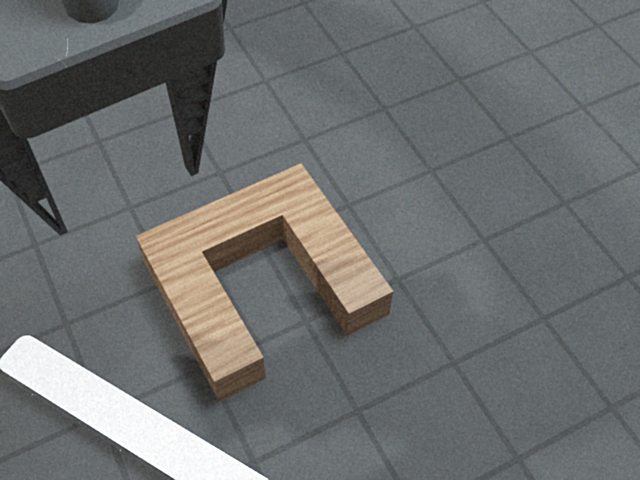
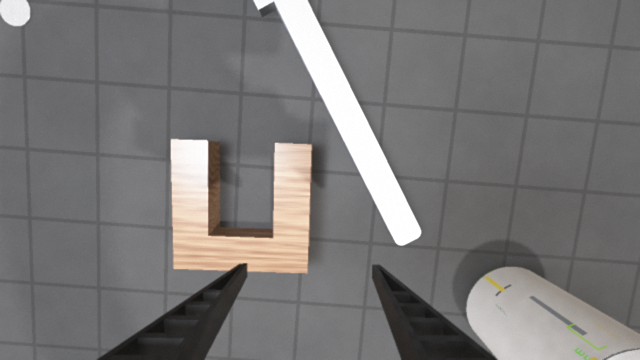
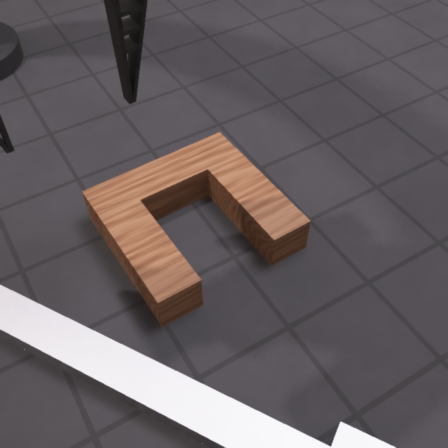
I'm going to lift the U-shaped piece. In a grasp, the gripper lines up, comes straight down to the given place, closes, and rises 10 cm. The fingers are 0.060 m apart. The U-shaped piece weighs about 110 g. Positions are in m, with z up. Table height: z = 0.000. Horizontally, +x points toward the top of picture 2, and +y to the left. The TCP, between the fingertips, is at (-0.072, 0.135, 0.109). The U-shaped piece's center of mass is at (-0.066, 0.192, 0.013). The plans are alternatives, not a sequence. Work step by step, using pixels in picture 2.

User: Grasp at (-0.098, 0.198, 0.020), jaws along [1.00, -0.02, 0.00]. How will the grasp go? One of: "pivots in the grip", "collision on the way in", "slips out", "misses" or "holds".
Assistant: Open fingertips: (237, 289) and (235, 217)
Their height above the table: 0.020 m
Way in: clear.
The fingers overlap it by 0.006 m from their tips.
Width at the pads: 0.027 m
Once gripped, the pads press on it head-on.
Weight: about 110 g
Center of mass: (245, 213), 0.030 m horizontally from the middle of where it's gripped
The pads can hold that.
Answer: holds

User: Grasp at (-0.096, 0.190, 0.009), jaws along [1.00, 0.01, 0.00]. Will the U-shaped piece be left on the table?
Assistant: Open fingertips: (247, 212) and (250, 281)
Their height above the table: 0.009 m
Way in: clear.
The fingers overlap it by 0.017 m from their tips.
Width at the pads: 0.027 m
Once gripped, the pads press on it head-on.
Weight: about 110 g
Center of mass: (245, 213), 0.031 m horizontally from the middle of where it's gripped
The pads can hold that.
Answer: No.
